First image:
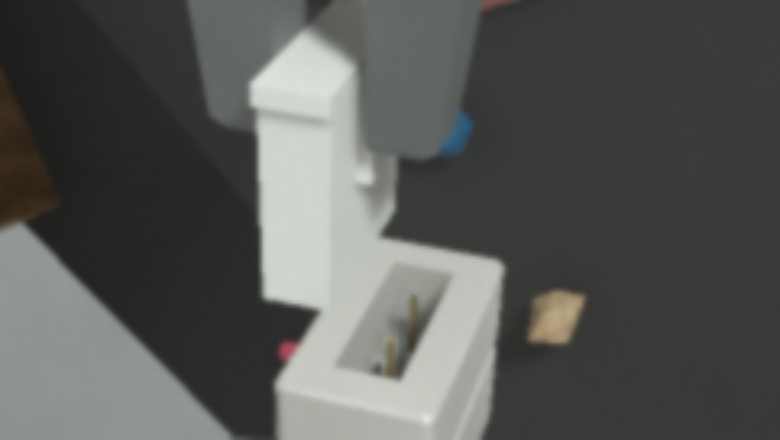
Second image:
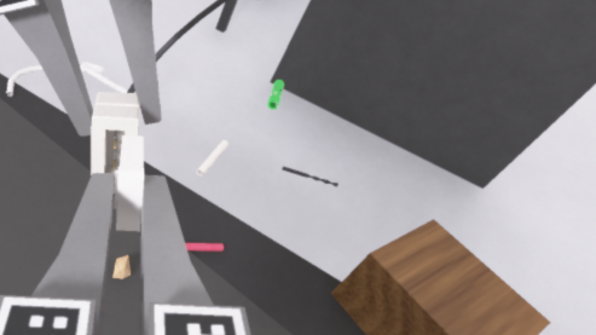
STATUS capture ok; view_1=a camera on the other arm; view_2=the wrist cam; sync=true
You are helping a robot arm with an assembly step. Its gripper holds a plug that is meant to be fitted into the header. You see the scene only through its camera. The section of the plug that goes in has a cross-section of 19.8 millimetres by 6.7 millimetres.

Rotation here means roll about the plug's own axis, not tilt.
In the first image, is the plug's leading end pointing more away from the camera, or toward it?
Away
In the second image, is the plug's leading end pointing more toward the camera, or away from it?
Away
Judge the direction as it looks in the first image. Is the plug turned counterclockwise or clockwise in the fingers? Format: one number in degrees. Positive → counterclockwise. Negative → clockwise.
0
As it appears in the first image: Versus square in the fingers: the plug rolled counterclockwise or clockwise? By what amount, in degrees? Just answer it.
0°
